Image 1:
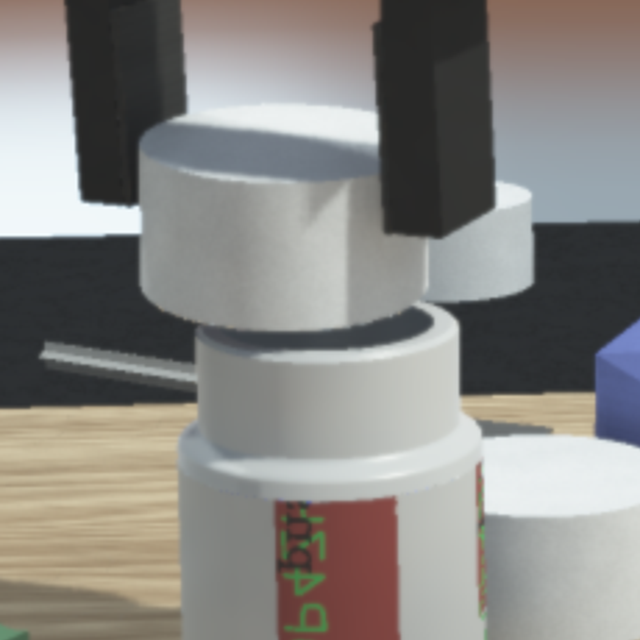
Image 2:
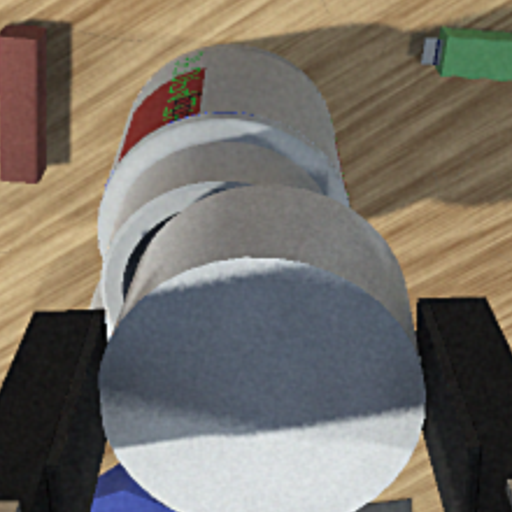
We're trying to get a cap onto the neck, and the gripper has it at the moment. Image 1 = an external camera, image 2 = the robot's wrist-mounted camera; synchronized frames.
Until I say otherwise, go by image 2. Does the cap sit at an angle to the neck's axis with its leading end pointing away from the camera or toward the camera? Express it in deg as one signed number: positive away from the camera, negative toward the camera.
4
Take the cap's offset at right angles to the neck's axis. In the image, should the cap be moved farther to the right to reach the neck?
No
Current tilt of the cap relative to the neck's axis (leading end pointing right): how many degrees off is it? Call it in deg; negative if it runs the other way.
4
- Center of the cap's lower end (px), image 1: (284, 283)
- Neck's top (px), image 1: (327, 322)
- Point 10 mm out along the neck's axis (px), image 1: (325, 269)
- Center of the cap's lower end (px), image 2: (269, 310)
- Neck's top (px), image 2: (223, 291)
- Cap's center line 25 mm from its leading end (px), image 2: (262, 394)
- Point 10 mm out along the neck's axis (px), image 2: (221, 322)
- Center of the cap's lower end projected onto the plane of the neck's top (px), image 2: (269, 291)
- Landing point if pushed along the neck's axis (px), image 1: (285, 317)
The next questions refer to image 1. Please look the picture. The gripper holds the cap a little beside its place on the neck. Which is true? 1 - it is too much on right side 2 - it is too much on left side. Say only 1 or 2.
2
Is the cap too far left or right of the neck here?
left
